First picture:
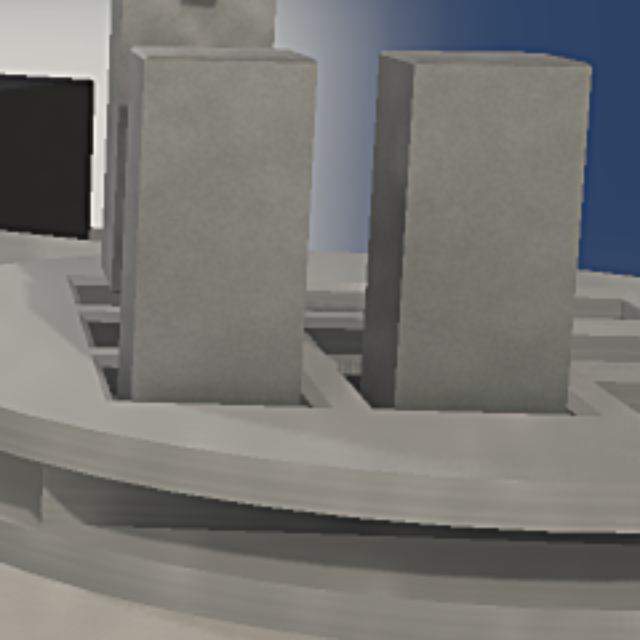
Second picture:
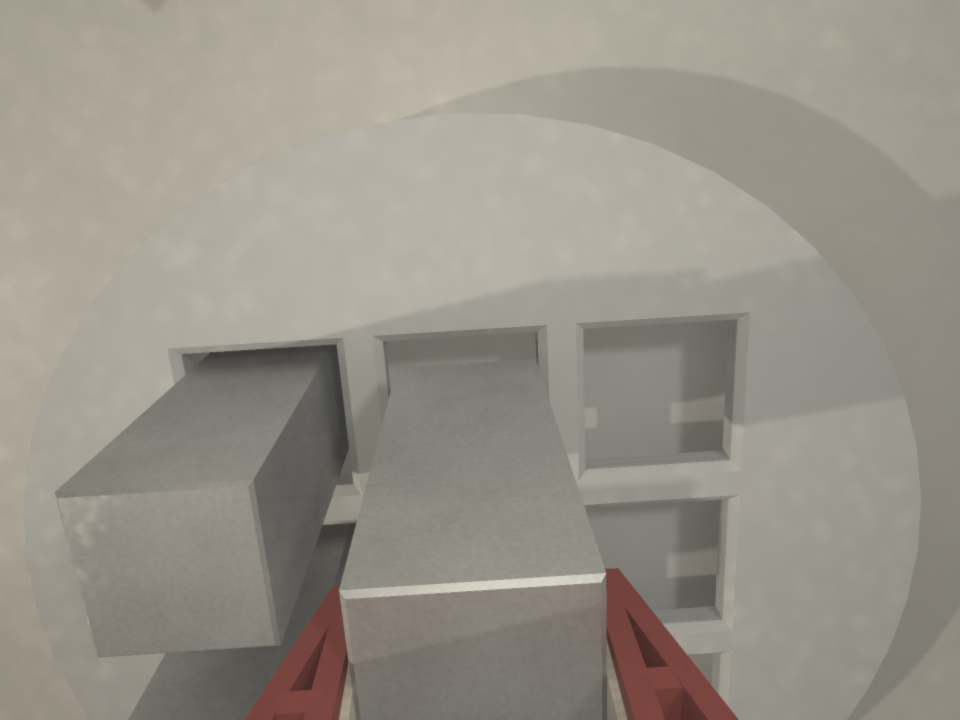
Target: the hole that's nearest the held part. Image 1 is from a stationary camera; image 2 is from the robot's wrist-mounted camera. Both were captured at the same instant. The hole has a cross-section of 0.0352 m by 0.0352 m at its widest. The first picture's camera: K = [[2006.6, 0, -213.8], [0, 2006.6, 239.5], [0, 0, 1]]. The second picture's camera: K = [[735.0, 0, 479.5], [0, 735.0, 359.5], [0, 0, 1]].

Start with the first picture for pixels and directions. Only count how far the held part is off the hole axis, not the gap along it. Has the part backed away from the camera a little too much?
Yes

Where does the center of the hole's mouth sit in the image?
(178, 330)

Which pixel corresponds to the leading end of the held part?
(177, 282)

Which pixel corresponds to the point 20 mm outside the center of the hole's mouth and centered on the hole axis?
(182, 235)

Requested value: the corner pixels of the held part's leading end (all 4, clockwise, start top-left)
(104, 269), (237, 273), (256, 297), (114, 293)

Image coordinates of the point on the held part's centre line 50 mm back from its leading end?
(188, 39)

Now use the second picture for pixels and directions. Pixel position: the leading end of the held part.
(470, 426)

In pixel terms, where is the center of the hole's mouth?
(465, 411)

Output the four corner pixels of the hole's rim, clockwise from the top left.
(381, 343), (538, 334), (543, 475), (396, 485)

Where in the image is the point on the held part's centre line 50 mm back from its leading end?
(475, 551)

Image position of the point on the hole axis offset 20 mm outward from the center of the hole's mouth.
(465, 447)

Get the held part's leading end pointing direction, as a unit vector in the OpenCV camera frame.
[-0.03, -0.30, 0.95]

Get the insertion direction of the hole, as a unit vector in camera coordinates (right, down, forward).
[-0.03, -0.30, 0.95]

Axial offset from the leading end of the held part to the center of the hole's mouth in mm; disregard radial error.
9.9 mm

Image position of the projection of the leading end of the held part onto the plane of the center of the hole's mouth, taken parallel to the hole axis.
(469, 409)

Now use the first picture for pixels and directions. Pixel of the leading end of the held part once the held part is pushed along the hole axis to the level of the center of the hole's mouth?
(175, 329)

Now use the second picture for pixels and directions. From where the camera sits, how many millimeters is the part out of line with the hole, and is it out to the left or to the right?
1.1 mm, to the right
